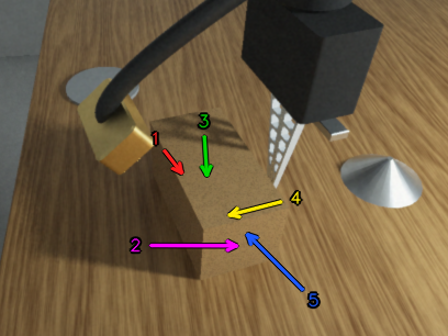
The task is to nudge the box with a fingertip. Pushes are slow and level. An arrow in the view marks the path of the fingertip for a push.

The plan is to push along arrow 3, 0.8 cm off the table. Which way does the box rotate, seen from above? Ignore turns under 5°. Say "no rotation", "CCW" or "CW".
no rotation
